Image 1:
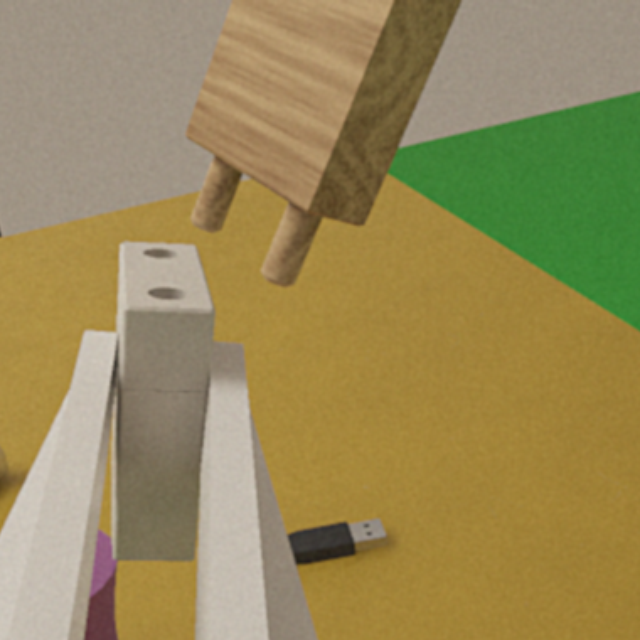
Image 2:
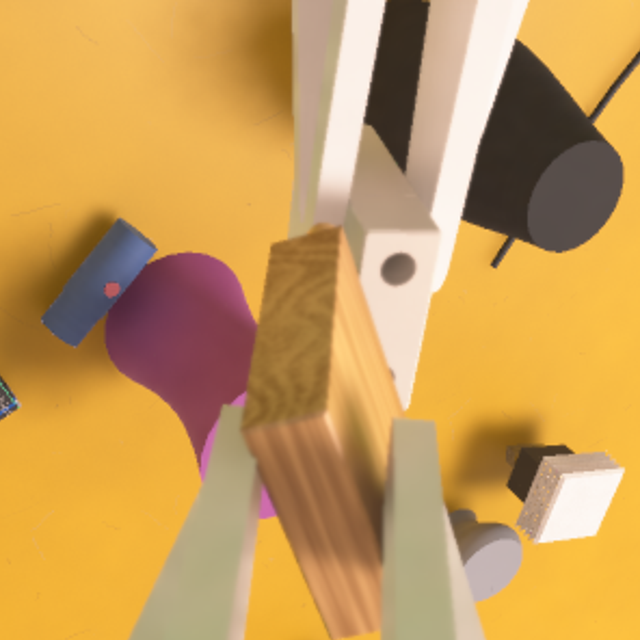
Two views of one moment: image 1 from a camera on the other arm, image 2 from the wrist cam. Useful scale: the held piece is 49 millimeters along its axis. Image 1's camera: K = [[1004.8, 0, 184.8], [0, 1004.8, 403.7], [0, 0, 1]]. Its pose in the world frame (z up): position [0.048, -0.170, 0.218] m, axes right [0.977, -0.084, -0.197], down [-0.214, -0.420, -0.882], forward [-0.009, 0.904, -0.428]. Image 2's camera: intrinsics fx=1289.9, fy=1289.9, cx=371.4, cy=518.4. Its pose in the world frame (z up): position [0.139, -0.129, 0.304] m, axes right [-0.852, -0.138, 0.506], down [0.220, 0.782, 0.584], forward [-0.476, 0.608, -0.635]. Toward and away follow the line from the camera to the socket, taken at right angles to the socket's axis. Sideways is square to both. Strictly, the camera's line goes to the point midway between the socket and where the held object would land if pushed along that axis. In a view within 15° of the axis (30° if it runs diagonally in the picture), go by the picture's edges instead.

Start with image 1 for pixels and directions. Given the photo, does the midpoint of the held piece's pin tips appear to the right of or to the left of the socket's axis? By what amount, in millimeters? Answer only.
right, 9.3 mm

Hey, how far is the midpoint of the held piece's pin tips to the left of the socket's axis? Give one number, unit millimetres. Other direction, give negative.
-9.3

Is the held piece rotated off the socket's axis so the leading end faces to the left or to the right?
left

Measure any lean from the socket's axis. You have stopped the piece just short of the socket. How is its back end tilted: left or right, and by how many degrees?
Right, 16°

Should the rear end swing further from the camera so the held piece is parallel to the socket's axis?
no

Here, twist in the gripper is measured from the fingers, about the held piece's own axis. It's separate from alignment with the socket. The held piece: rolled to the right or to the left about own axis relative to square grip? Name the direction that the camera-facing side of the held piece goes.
right

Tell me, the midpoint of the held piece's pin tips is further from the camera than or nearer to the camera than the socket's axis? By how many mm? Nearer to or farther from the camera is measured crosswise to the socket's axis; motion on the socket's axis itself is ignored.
nearer, 6.6 mm

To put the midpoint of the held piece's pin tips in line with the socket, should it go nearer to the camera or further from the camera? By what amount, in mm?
further, 6.6 mm

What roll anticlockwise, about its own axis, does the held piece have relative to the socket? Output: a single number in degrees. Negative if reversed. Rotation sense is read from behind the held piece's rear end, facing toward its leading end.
25

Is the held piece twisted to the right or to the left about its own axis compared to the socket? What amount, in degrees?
right, 25°

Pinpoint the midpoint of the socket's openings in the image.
(163, 272)

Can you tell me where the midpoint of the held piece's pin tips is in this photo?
(238, 253)

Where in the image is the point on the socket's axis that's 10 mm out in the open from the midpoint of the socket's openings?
(168, 196)

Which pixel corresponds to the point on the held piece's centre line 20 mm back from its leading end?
(300, 95)

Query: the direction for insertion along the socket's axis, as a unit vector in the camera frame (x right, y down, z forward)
[-0.07, 0.91, 0.42]

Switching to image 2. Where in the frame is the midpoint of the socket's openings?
(388, 326)

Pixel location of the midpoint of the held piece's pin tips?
(344, 296)

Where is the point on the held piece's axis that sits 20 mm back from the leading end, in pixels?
(339, 379)

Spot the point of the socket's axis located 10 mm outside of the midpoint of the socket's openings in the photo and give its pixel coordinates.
(408, 365)

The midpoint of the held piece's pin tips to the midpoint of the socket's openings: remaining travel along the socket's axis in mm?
5.1 mm

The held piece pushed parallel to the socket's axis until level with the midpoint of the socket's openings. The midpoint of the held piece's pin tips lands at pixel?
(335, 277)

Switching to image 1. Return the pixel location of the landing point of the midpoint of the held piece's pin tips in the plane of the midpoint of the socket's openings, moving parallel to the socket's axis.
(235, 293)
